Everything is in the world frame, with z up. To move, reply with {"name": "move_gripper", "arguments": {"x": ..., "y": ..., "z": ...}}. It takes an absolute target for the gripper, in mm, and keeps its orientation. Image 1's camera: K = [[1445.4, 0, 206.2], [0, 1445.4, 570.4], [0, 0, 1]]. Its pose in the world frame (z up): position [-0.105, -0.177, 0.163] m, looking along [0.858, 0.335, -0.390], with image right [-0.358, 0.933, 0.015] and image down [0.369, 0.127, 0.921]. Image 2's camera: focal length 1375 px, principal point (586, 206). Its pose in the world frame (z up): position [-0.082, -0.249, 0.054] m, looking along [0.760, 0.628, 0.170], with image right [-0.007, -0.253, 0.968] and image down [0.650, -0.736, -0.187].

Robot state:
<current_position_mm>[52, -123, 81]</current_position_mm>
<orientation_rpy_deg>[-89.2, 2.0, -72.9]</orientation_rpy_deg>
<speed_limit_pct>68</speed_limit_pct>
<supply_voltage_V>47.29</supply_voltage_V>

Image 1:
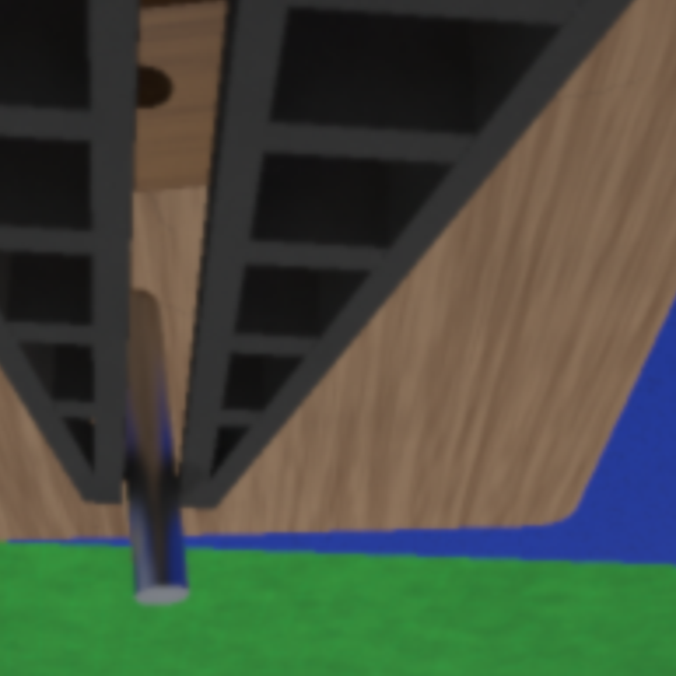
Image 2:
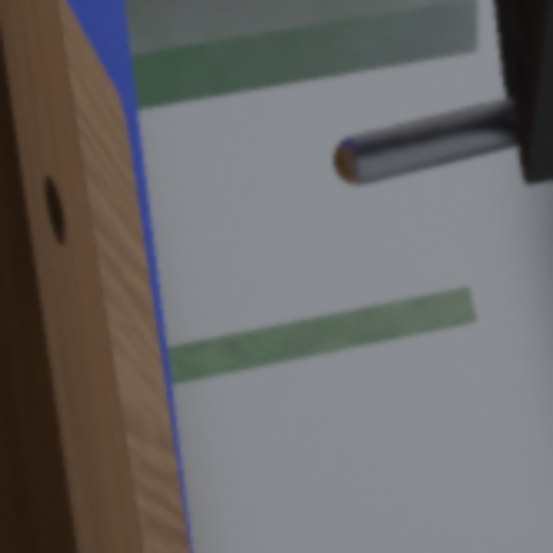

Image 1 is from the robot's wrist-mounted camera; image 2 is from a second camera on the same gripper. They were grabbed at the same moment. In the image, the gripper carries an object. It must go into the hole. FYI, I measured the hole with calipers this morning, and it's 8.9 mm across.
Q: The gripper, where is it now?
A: [52, -123, 81]
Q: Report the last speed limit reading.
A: 68%
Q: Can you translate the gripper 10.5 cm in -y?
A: {"name": "move_gripper", "arguments": {"x": 52, "y": -228, "z": 81}}
